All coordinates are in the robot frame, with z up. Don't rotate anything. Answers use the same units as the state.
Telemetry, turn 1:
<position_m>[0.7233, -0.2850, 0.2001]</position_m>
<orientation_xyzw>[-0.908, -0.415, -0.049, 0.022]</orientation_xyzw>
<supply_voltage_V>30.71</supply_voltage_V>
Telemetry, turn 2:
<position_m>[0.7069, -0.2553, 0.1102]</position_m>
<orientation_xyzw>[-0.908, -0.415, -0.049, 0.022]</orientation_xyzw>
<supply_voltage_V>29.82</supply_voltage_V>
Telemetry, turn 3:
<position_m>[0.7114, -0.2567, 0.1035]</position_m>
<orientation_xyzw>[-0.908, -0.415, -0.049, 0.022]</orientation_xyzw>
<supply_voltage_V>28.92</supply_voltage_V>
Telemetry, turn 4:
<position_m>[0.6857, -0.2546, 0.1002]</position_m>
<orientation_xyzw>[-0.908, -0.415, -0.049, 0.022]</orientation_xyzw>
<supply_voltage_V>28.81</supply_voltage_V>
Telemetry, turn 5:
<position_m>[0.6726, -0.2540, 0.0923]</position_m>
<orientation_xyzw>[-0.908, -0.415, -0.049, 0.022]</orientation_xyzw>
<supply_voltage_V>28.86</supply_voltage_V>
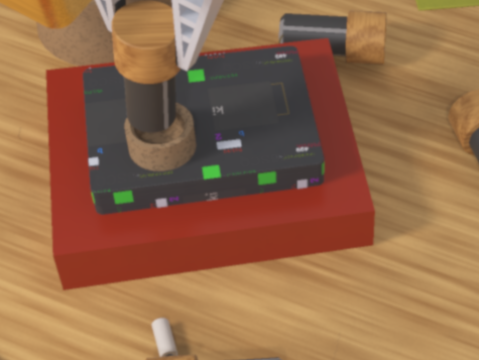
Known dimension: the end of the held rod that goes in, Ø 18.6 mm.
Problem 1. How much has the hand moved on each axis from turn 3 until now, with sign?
[-0.0388, 0.0027, -0.0112]
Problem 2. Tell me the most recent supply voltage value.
28.86 V
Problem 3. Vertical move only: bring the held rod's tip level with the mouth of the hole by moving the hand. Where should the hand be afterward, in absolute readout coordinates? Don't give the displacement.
[0.6726, -0.2540, 0.0856]
